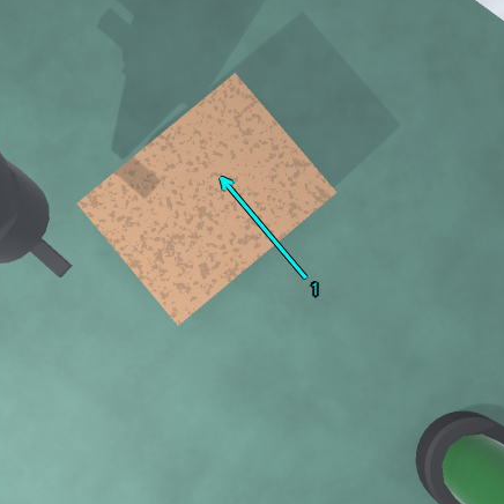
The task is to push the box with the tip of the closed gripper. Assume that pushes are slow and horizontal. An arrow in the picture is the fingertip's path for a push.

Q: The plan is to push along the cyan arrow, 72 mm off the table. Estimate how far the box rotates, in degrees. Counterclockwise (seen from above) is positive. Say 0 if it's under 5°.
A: 25
